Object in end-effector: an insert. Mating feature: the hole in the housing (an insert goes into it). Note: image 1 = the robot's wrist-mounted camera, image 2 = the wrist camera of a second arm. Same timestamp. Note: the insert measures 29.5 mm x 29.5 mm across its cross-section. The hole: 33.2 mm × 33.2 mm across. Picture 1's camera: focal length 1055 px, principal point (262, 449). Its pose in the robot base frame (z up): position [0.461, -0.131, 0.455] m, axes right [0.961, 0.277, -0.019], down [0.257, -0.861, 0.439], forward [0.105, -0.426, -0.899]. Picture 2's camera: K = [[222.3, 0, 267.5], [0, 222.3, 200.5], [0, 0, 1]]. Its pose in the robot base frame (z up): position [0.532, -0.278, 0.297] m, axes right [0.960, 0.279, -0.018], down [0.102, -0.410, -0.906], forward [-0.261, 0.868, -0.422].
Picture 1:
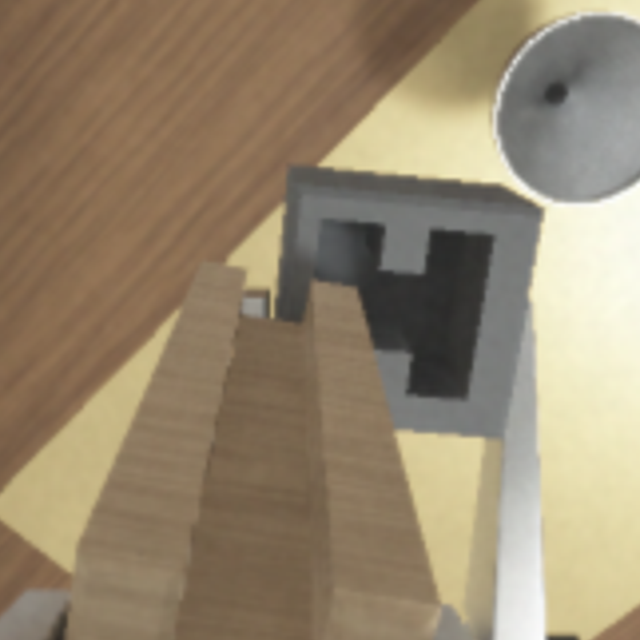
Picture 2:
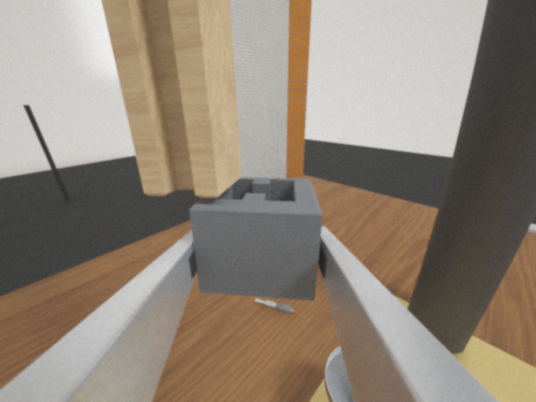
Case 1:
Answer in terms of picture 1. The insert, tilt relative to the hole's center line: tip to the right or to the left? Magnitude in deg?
right, 2°
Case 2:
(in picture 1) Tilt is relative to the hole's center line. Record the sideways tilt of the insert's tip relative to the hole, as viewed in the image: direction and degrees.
Right, 2°
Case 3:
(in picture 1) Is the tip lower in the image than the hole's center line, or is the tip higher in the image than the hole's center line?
lower
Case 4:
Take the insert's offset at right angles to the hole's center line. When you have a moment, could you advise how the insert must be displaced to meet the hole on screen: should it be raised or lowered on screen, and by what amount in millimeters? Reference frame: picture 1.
Raised, 6.3 mm
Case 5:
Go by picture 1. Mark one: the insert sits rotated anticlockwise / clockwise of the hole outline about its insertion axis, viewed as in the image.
clockwise
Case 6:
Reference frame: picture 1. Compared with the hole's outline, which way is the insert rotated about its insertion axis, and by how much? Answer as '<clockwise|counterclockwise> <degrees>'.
clockwise 5
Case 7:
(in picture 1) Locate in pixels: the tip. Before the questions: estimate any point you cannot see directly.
(266, 347)
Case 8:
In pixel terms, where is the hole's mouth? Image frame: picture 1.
(396, 312)
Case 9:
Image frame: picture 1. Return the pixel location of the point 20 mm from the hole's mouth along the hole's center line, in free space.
(410, 338)
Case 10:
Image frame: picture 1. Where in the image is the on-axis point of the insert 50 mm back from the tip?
(258, 435)
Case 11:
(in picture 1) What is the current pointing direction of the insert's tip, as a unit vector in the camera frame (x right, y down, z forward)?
[0.03, -0.35, 0.94]
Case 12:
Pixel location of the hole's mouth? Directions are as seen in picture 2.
(258, 188)
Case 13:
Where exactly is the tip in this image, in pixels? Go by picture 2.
(199, 186)
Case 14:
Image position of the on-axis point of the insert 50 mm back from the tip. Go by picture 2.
(180, 50)
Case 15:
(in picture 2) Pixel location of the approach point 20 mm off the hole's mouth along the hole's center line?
(258, 143)
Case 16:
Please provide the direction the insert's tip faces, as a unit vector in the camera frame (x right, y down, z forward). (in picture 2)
[0.03, 0.94, 0.33]
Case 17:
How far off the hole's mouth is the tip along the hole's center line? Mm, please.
2.4 mm
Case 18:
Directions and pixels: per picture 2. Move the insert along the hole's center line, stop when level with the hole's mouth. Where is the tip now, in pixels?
(199, 192)
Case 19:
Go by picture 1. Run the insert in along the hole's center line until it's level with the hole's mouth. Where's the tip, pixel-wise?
(266, 344)
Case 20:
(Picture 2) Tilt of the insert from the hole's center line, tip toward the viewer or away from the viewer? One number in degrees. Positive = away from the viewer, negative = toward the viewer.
0
